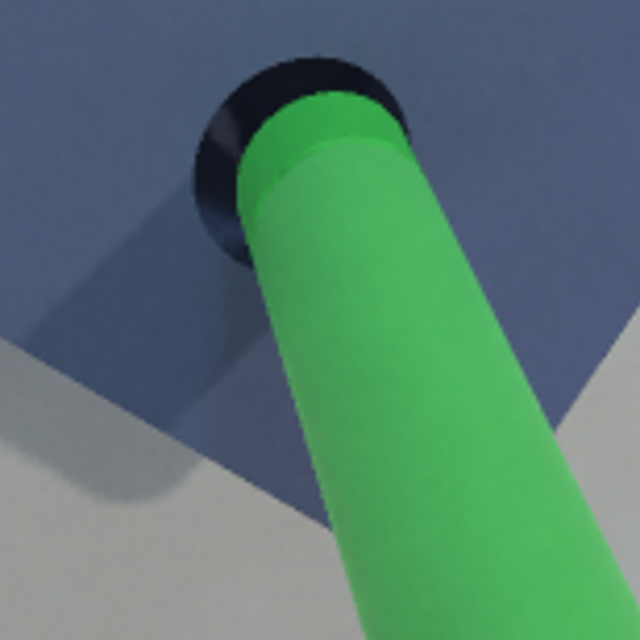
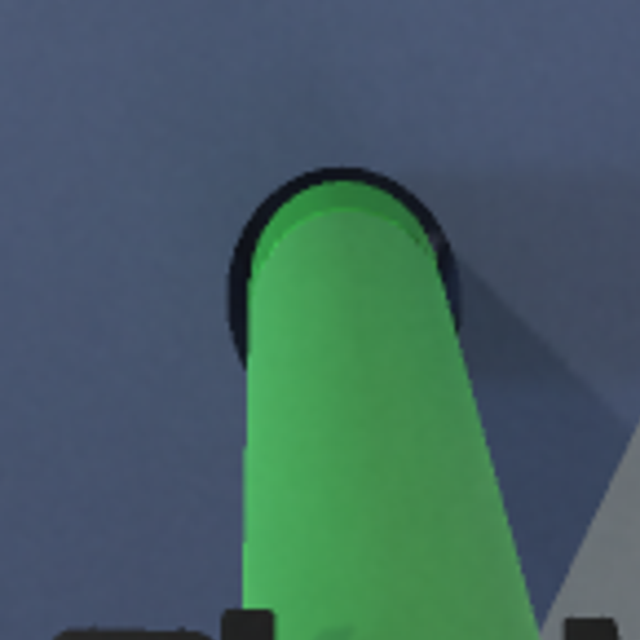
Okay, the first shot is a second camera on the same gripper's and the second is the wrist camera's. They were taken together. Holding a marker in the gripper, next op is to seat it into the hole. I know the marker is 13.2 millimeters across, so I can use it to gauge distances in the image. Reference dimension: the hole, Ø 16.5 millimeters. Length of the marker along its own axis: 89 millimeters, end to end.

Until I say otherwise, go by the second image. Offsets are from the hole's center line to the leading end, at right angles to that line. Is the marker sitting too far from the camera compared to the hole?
No
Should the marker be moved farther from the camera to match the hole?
Yes
